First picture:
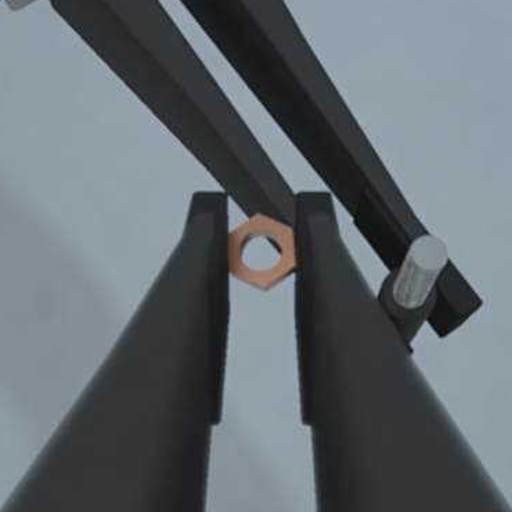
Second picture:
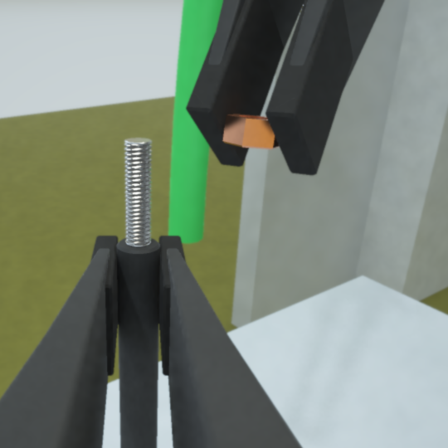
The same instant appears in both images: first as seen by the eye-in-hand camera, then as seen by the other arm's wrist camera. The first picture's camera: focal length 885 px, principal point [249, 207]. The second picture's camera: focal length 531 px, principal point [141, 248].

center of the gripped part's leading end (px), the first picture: [262, 256]
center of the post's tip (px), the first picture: [428, 252]
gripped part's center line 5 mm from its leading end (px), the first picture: [261, 249]
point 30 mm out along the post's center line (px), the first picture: [466, 178]
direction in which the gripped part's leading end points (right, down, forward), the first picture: [0.07, 0.26, 0.96]
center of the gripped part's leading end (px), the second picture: [251, 145]
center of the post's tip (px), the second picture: [138, 140]
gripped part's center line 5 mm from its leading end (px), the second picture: [255, 117]
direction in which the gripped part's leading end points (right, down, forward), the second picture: [-0.08, 0.94, 0.32]
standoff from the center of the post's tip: 1.6 mm
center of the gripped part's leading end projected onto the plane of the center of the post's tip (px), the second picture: [251, 153]
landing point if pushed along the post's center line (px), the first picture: [263, 259]
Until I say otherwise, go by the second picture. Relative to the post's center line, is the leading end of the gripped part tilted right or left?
left
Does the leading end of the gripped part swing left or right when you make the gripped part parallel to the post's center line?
right
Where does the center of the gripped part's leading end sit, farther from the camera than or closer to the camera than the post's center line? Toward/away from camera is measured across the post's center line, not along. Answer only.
closer
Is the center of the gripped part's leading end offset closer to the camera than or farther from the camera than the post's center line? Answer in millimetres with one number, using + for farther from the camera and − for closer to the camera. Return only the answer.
-11.4
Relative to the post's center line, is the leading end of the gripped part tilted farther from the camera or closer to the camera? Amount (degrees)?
closer, 4 degrees
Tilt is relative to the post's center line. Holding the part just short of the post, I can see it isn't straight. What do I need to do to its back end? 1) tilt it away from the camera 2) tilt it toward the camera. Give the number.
2
